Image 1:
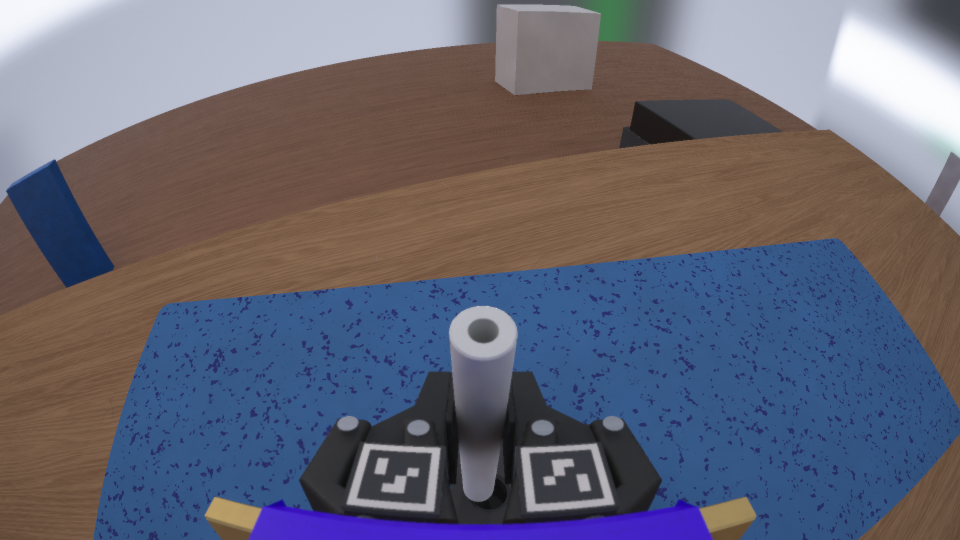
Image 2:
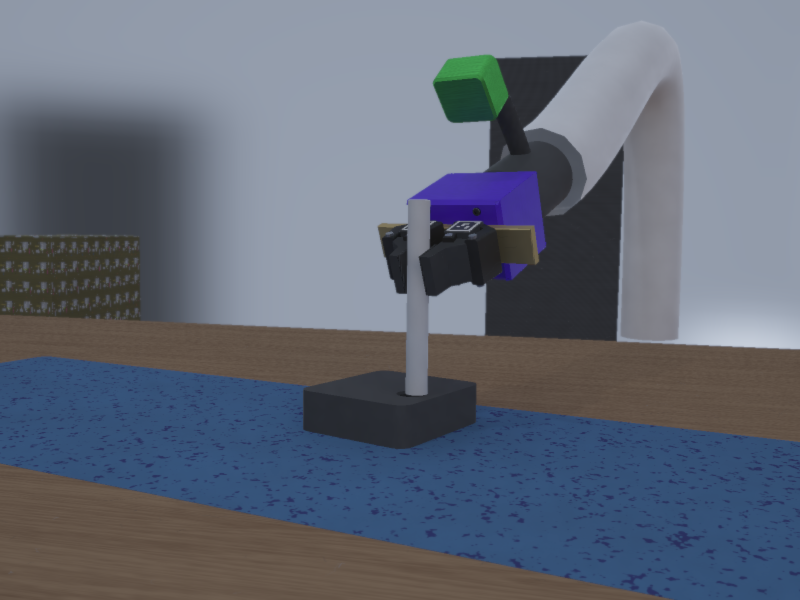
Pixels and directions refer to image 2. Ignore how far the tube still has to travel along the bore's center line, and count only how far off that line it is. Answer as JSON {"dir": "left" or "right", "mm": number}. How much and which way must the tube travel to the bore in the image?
{"dir": "left", "mm": 2.8}
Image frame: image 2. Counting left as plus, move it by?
2.8 mm
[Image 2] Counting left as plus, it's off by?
-2.8 mm
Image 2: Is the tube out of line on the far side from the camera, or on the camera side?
On the camera side, 3.9 mm.
